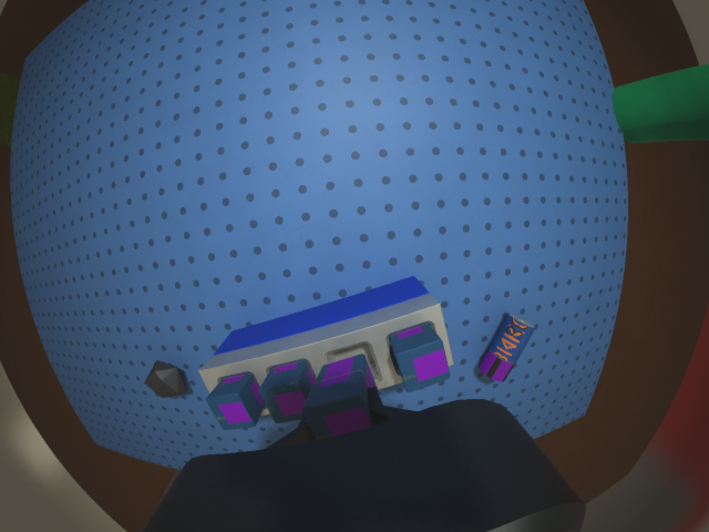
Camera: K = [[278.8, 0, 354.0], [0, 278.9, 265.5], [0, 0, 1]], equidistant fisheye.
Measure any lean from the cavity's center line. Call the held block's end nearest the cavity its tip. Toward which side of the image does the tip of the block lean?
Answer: Right

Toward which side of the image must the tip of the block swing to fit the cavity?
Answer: Left

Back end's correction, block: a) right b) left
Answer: a

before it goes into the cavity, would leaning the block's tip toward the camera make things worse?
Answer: no

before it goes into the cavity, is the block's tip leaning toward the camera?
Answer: no

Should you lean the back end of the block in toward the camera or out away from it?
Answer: away

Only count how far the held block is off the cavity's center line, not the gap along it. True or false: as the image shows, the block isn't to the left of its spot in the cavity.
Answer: False
